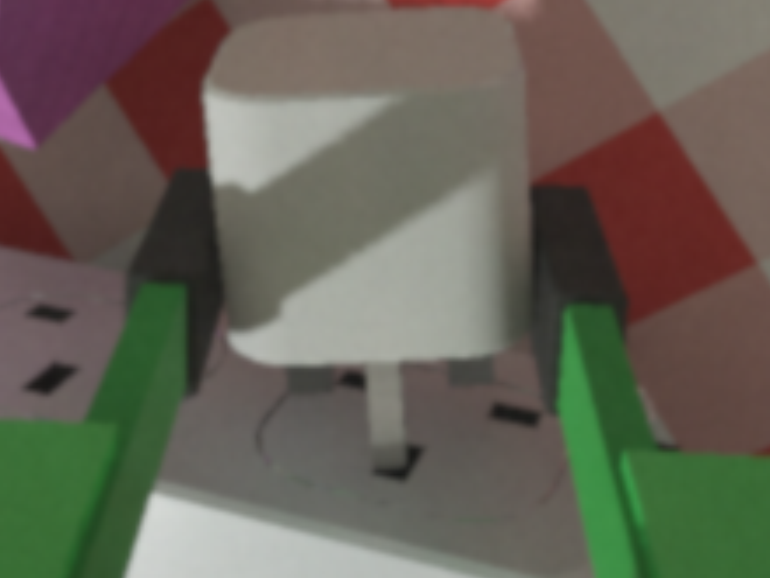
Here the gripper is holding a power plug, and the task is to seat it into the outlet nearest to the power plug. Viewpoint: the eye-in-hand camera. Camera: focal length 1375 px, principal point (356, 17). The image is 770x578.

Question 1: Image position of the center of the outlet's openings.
(416, 431)

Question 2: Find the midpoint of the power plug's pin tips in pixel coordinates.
(390, 421)

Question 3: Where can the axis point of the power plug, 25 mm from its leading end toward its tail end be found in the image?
(378, 244)

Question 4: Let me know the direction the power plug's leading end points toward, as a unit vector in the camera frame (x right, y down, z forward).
[0.07, 0.97, 0.25]

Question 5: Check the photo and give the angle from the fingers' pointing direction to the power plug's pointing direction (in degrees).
89

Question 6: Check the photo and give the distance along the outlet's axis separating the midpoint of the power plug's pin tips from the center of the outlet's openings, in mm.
2

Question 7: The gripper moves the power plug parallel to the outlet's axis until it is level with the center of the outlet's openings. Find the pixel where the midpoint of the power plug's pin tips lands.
(390, 437)

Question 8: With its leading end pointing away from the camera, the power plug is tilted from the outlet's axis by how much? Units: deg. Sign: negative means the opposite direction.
0

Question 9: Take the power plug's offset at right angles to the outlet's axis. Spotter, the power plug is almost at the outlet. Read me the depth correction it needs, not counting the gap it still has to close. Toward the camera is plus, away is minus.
-2 mm

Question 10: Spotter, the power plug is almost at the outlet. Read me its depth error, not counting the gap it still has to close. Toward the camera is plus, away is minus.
+2 mm

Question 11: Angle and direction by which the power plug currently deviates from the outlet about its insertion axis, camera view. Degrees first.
19° counterclockwise

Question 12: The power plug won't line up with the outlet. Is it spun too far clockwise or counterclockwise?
It's spun 19° too far counterclockwise.

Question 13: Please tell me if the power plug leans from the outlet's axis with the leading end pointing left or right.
right
